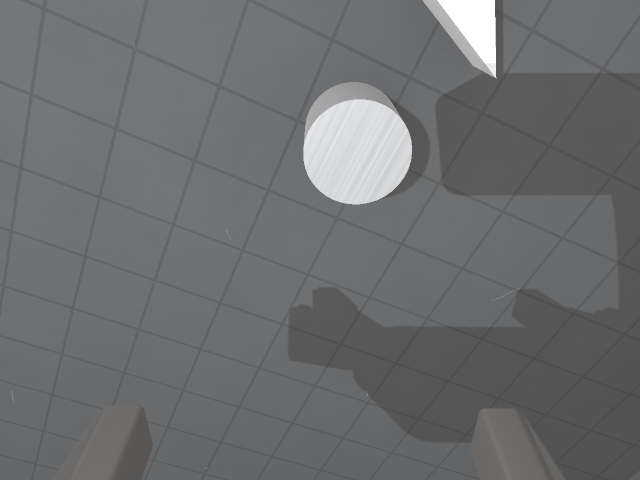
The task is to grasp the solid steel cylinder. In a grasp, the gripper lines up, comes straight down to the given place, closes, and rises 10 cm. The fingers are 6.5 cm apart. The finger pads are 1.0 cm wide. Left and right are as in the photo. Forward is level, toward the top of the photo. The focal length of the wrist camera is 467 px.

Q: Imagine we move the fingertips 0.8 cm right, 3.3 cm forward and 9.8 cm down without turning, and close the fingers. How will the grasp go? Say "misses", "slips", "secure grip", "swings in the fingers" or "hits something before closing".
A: secure grip
